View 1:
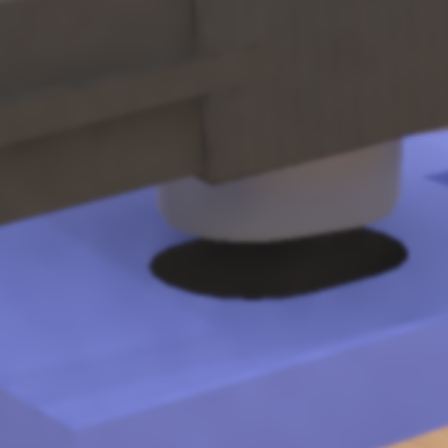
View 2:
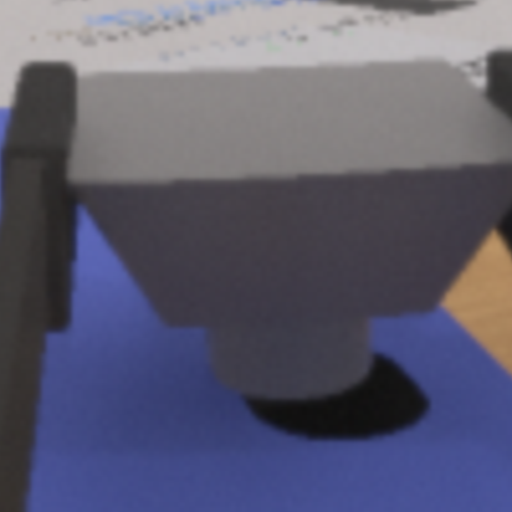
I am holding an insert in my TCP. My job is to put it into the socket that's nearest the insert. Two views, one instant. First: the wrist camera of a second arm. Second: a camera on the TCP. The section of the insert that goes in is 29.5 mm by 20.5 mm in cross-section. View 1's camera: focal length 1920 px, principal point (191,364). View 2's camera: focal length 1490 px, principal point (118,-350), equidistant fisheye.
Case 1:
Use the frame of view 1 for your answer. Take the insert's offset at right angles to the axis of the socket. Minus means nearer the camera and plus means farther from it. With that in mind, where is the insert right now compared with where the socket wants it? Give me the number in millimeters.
+6 mm

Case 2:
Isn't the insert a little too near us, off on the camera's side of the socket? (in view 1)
No

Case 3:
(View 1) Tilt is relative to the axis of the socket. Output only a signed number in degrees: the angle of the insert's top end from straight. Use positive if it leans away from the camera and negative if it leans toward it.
2

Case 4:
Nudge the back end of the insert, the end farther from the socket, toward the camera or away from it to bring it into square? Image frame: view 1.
Toward the camera
